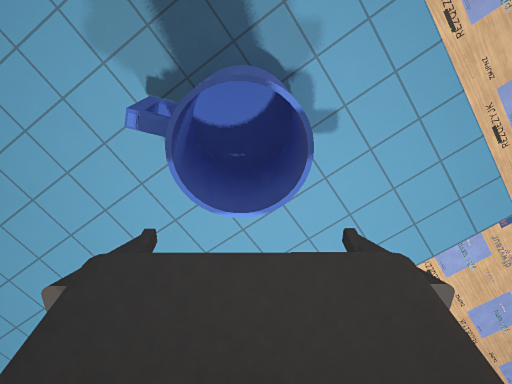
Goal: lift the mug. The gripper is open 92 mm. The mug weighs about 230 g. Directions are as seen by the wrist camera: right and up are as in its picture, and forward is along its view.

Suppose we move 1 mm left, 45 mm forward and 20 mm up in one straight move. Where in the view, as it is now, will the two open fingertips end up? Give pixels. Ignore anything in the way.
(177, 194) and (322, 194)

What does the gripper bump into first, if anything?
Nothing
